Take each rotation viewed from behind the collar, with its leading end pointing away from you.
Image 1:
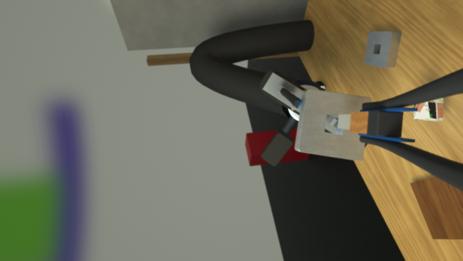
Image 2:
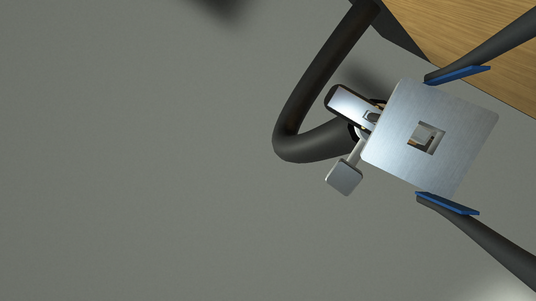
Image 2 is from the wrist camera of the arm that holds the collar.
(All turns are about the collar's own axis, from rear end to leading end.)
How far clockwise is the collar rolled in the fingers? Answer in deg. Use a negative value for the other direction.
+24
